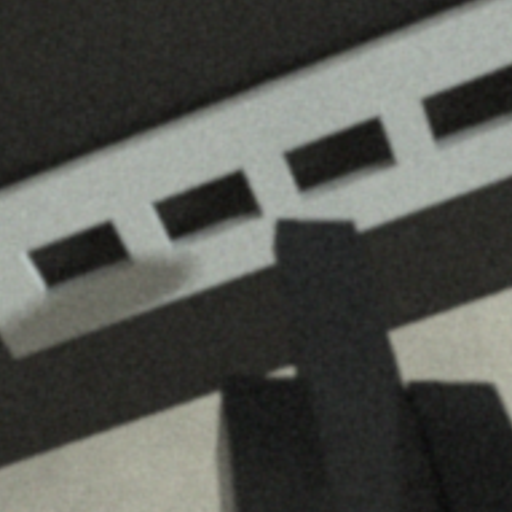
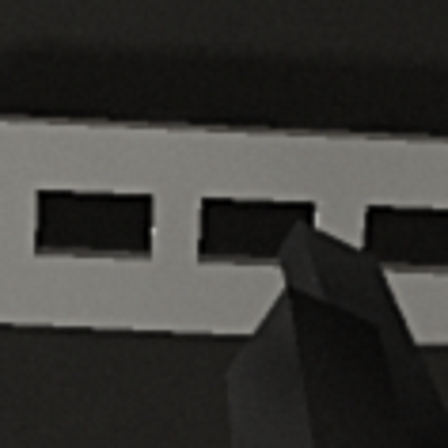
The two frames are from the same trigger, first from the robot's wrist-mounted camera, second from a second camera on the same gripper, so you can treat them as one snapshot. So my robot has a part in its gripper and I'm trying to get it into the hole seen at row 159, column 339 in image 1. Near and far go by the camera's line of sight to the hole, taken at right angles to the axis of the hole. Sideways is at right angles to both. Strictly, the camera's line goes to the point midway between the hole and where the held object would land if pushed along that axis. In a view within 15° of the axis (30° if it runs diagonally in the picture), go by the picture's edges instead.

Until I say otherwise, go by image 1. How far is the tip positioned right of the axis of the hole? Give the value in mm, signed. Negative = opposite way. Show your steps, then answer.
Tip at [312, 232], hole at [339, 159]
Gap along the axis ≈ 13.9 mm
Pushed straight in, it lands at [299, 191]
Its miss has a component of 49.1 px left
Scale that way ≈ 5.26 px/mm
Offset = 49.1 / 5.26 = 9.3 mm
=> -9.3
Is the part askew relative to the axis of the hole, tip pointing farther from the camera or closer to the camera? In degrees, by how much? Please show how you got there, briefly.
If it were straight, the part would be seen about 37° from end-on
It's seen about 37° from end-on
Its tail end leans 37 - 37 = 0°
=> 0°
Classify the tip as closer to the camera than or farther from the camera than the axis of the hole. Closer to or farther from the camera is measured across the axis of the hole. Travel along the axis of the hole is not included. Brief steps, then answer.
Image 1: tip at [312, 232], hole at [339, 159]
Image 2: tip at [326, 254], hole at [257, 233]
Let g be the gap along the axis, d the offset away from image 1's camera, and s the offset to the right in image 1
s ≈ -9.3 mm
In image 1 it looks 10.6 mm out along the axis: 0.56 g + 0.83 d + 0.03 s = 10.6
In image 2 it looks 4.8 mm out along the axis: 0.44 g - 0.87 d - 0.23 s = 4.8
Solving: g = 13.7 mm, d = 3.9 mm
=> farther
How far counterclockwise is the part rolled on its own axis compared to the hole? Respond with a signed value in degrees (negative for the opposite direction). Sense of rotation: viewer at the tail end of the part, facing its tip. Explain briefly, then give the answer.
Across its tip, its midline runs from [276, 232] to [349, 233]
Matched to the hole, that would run from [278, 244] to [347, 220]
So it's rolled about 25° clockwise
=> -25
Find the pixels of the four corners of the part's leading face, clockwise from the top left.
[277, 219], [351, 220], [347, 246], [274, 244]
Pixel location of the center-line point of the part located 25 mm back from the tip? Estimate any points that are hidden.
[334, 324]
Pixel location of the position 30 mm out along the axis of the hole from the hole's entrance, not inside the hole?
[377, 253]
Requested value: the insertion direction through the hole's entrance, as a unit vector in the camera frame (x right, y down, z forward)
[-0.05, -0.50, 0.86]
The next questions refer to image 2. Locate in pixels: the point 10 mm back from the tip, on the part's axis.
[337, 284]
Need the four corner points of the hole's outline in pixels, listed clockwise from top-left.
[201, 196], [320, 202], [313, 268], [196, 263]
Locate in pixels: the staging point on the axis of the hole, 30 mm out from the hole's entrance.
[272, 323]
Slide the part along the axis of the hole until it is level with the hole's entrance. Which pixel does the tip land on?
[316, 216]
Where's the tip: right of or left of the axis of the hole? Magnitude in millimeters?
10.1 mm right
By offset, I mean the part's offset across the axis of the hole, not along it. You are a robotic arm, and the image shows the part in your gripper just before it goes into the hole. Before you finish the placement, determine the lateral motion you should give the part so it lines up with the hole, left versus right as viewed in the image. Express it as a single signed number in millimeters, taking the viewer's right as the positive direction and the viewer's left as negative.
-10.1 mm
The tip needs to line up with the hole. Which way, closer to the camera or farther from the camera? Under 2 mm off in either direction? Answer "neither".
neither
